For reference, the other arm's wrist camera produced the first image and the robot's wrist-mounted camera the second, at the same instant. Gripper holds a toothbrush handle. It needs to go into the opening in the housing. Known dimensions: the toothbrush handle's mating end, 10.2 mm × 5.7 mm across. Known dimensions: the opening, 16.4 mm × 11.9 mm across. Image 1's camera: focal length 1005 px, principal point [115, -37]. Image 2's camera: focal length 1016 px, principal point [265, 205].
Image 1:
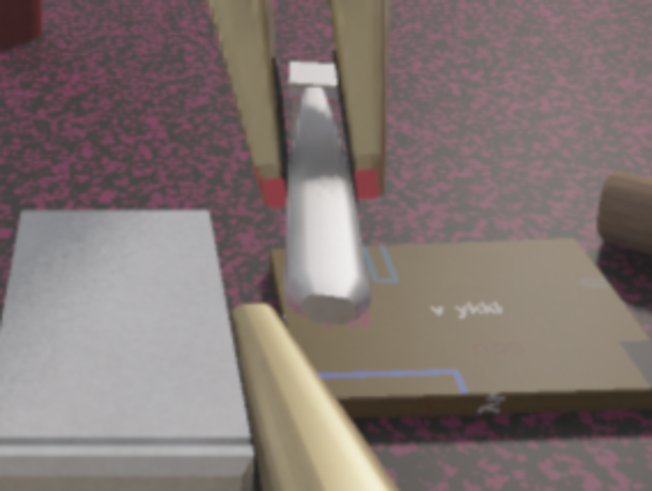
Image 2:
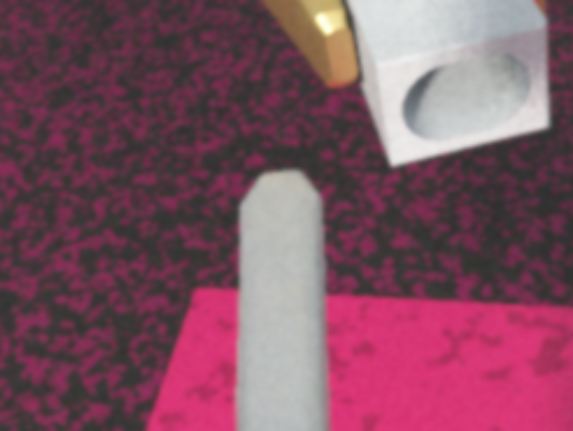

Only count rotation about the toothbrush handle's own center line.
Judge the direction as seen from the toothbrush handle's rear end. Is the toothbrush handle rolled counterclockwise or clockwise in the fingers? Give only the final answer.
Counterclockwise
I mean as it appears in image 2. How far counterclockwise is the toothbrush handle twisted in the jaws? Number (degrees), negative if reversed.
11
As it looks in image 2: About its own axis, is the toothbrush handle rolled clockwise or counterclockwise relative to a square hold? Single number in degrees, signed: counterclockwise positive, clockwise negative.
11
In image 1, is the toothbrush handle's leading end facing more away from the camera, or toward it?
Toward
